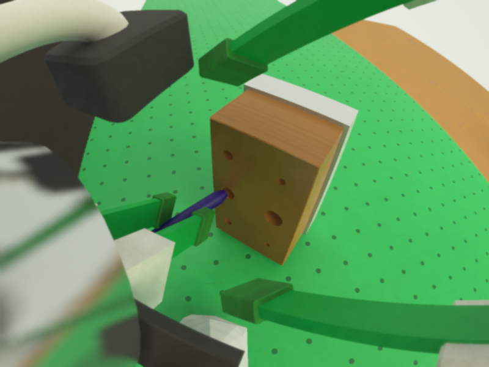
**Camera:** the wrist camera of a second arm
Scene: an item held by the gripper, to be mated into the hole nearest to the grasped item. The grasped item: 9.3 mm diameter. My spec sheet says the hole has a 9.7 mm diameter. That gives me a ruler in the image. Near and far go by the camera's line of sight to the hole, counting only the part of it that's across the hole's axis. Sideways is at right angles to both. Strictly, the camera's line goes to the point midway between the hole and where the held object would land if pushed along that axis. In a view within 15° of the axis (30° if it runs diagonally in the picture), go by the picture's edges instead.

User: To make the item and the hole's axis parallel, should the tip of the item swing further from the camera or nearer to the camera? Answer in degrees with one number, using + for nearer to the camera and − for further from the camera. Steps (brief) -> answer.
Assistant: If it were straight, the item would be seen about 60° from end-on
It's seen about 79° from end-on
Its rear end leans 79 - 60 = 19° further from the camera, so its tip points nearer to the camera
Answer: -19
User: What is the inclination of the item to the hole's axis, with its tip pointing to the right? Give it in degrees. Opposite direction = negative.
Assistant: 15
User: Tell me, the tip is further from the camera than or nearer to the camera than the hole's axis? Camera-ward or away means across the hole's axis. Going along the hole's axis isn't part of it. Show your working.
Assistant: Tip at [225, 192], hole at [227, 193]
Gap along the axis ≈ 2.8 mm
Pushed straight in, it lands at [227, 190]
Its miss has a component of 2.5 px nearer to the camera
Scale that way ≈ 0.77 px/mm
Offset = 2.5 / 0.77 = 3.2 mm
Answer: Nearer
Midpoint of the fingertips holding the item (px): [186, 215]
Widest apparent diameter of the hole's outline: 14 px
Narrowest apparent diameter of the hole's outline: 7 px
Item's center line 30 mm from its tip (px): [186, 217]
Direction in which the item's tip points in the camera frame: [0.82, -0.51, 0.27]
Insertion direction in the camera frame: [0.55, -0.62, 0.57]
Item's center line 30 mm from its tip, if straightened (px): [196, 224]
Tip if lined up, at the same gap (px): [225, 196]
